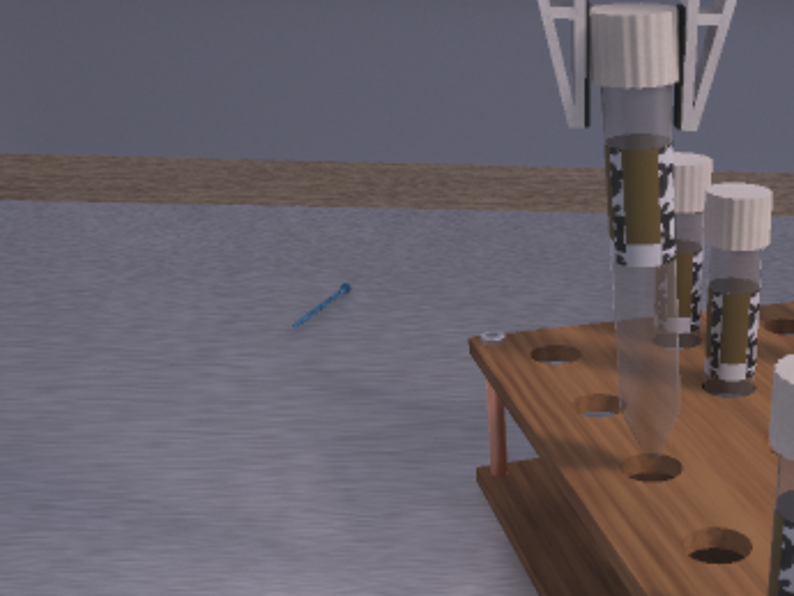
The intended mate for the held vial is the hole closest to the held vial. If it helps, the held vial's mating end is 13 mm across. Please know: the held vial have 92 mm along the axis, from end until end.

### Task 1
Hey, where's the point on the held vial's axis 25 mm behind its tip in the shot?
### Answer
[647, 350]
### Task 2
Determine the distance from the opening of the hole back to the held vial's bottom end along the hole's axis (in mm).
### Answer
3.7
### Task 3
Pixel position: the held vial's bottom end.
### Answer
[652, 455]
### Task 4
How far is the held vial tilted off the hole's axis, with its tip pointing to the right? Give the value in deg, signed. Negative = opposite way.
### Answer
+3
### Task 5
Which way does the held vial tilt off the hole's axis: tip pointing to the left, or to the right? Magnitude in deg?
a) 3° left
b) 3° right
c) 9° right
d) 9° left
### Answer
b
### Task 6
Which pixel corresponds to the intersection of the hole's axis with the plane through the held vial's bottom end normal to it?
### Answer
[651, 452]
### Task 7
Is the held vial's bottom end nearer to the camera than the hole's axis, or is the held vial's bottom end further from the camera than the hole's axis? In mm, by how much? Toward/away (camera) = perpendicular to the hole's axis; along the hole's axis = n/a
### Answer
1.4 mm nearer
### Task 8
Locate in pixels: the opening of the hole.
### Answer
[651, 467]
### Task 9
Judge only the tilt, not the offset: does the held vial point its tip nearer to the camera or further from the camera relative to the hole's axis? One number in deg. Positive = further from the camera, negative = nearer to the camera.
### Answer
+2
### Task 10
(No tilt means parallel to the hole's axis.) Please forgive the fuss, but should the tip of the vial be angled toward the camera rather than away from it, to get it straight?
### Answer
Yes
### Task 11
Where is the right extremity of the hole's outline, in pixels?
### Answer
[682, 467]
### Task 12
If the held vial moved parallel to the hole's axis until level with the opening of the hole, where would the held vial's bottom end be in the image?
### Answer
[652, 470]
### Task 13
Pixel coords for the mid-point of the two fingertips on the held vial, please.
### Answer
[632, 126]
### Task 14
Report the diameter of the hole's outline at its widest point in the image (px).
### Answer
63
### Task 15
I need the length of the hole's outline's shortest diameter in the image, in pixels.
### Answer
29
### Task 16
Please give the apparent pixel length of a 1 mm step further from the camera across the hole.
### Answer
2.1
